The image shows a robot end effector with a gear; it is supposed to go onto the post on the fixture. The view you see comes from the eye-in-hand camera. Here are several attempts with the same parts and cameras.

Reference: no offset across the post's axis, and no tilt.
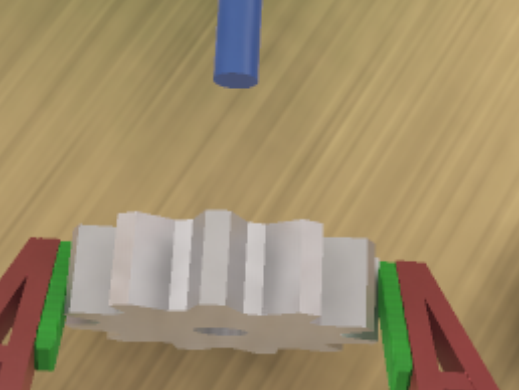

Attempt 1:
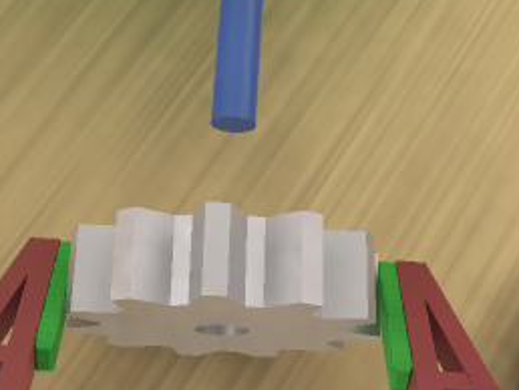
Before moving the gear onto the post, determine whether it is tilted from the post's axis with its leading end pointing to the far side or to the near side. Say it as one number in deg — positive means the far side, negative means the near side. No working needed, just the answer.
1
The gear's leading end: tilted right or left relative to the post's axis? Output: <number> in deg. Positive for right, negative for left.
-2
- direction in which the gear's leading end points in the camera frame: [0.03, -0.91, 0.42]

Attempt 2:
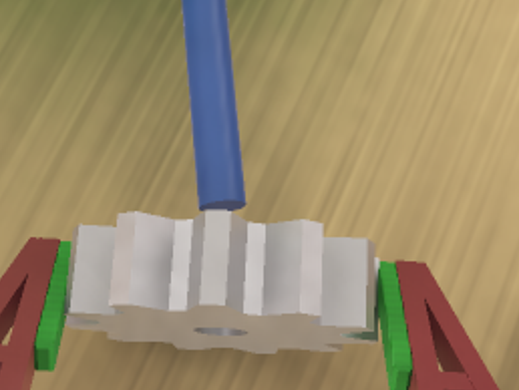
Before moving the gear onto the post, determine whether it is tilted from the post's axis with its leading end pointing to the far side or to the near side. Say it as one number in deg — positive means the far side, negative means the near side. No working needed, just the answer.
0
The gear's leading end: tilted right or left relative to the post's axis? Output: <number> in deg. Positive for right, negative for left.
9
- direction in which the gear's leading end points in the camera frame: [0.05, -0.92, 0.39]

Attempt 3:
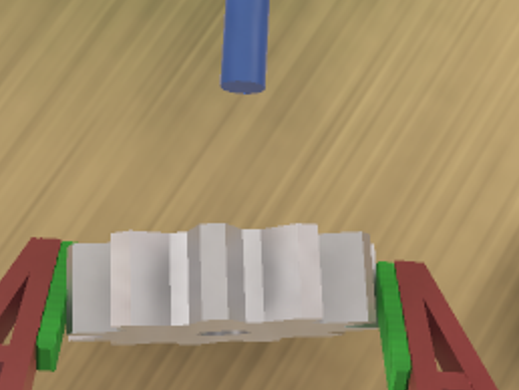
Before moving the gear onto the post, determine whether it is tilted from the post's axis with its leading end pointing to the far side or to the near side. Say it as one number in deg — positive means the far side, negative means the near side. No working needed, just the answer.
0
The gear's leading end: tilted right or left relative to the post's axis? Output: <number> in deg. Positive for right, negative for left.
-5
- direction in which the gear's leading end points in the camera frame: [-0.04, -0.95, 0.32]

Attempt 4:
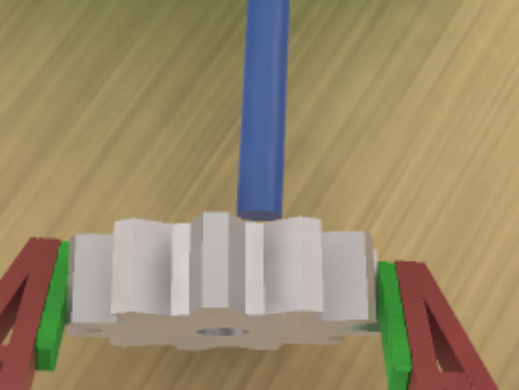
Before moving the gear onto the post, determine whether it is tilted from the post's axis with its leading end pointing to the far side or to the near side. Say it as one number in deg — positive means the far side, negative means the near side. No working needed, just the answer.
0
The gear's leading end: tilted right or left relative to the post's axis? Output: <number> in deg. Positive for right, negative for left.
-3
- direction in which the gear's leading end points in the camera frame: [0.00, -0.93, 0.38]

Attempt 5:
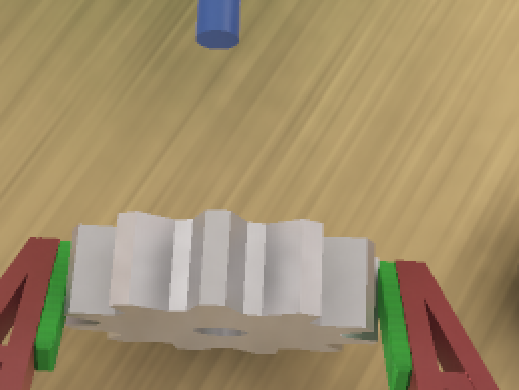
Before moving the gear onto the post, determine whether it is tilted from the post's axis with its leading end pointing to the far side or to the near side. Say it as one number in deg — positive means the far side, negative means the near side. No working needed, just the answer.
-3
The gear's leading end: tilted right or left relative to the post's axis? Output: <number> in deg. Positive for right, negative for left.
1
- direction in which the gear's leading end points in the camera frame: [0.05, -0.92, 0.39]

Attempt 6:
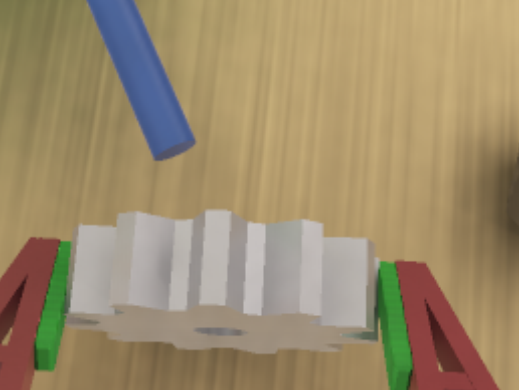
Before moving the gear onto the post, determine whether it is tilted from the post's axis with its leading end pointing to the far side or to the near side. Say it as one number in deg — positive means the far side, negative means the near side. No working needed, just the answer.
6
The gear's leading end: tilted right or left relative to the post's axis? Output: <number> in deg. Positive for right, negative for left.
27
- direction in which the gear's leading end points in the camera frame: [0.05, -0.92, 0.39]
